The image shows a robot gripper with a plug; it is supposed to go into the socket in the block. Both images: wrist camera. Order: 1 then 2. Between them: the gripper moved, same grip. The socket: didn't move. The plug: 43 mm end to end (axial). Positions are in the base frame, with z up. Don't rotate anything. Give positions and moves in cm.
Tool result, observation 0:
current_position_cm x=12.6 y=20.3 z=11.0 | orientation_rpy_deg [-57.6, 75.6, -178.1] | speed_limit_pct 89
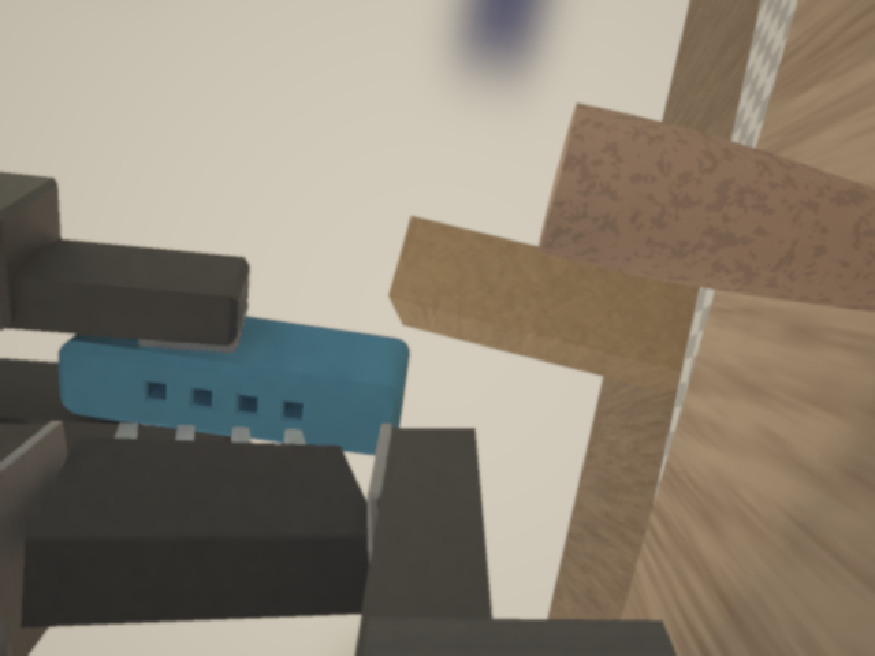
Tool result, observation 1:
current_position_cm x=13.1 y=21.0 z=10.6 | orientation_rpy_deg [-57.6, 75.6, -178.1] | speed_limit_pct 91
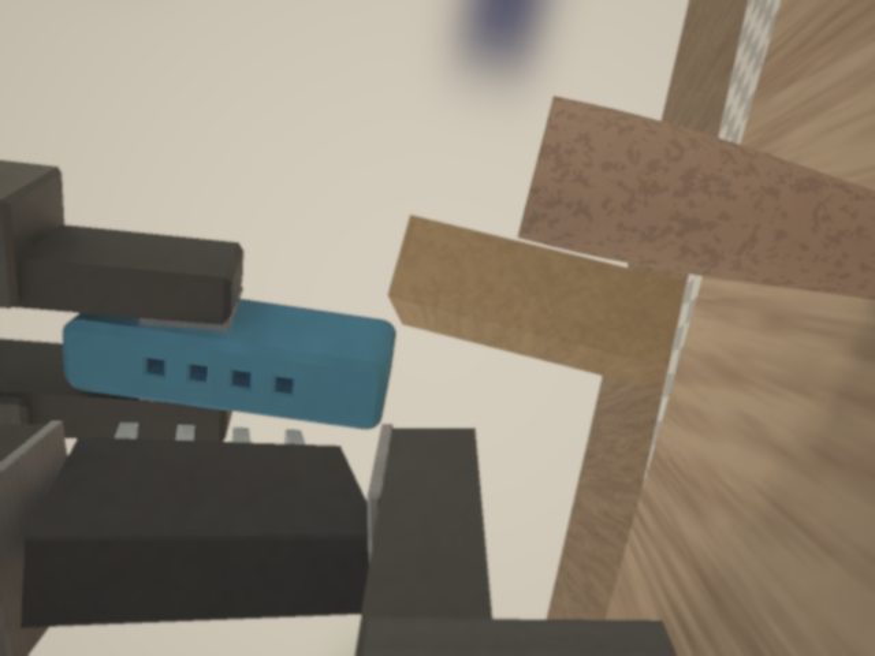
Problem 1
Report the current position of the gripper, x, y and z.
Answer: x=13.1 y=21.0 z=10.6
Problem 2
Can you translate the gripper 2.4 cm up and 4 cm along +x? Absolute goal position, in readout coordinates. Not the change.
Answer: x=17.1 y=21.0 z=13.0
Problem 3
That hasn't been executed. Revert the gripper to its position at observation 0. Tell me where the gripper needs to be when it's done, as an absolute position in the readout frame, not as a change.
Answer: x=12.6 y=20.3 z=11.0
